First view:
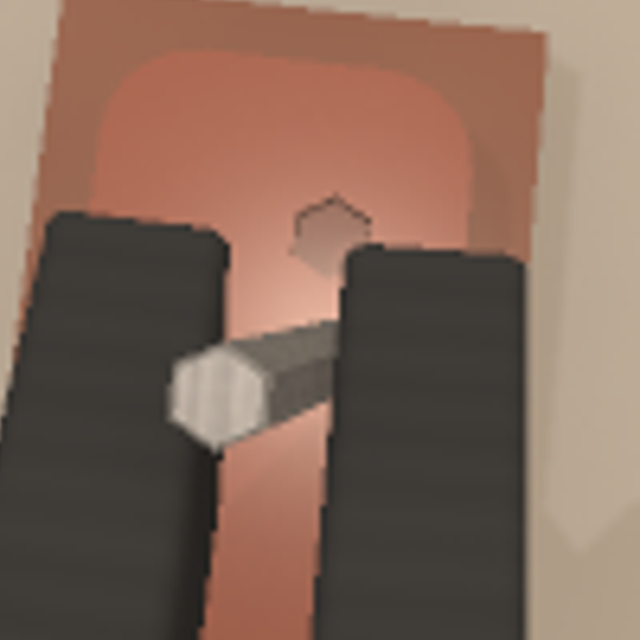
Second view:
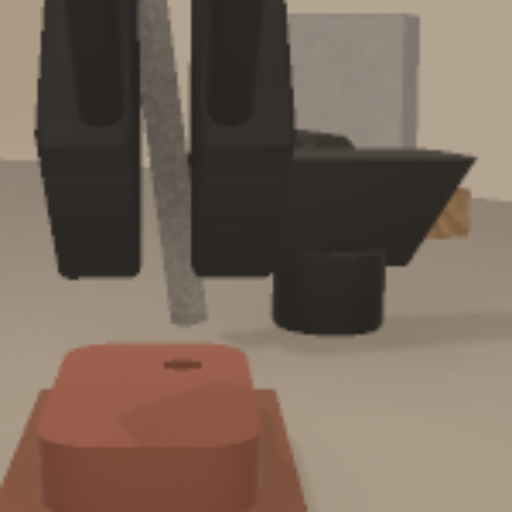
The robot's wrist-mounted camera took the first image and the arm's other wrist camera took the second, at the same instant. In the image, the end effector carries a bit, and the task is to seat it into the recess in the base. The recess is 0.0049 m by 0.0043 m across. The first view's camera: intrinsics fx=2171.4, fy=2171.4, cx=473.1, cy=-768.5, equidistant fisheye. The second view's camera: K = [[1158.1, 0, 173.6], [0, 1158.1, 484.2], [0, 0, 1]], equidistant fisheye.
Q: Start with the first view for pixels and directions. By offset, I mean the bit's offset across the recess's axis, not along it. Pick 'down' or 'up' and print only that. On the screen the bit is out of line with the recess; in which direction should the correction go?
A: up
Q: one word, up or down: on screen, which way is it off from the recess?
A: down
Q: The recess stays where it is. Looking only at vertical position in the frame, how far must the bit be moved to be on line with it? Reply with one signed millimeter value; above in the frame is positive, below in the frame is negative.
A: +7.0 mm
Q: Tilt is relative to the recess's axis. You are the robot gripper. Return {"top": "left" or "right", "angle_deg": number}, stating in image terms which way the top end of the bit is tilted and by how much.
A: {"top": "left", "angle_deg": 7}
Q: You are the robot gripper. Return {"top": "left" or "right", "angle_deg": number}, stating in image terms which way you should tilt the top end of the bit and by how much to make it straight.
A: {"top": "right", "angle_deg": 7}
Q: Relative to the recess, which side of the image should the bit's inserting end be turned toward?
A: Left
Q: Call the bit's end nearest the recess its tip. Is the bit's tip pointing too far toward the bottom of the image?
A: No
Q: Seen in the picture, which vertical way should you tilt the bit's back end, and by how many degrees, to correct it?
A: Up, 3°
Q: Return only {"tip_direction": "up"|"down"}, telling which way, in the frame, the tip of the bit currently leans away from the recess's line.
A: {"tip_direction": "up"}
